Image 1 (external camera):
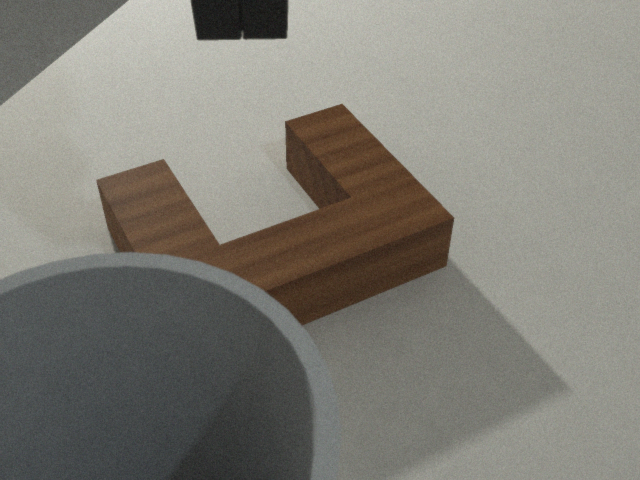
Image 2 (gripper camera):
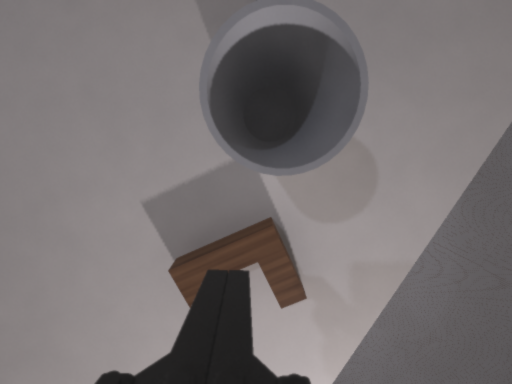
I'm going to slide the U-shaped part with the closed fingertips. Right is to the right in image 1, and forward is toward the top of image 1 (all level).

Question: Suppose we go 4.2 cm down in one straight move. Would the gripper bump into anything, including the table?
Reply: No
